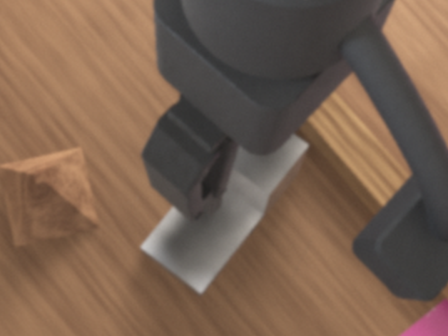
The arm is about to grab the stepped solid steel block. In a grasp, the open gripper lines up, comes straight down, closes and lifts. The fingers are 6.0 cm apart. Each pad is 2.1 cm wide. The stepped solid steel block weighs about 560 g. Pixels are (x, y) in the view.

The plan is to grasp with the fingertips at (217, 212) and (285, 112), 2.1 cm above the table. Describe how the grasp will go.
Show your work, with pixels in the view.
Way in: clear.
The fingers overlap it by 2.4 cm from their tips.
Width at the pads: 3.0 cm
Once gripped, the pads press on it head-on.
Weight: about 560 g
Center of mass: (237, 183), 1.2 cm horizontally from the middle of where it's gripped
The pads can hold that.
Answer: It's held firmly, and lifts cleanly.
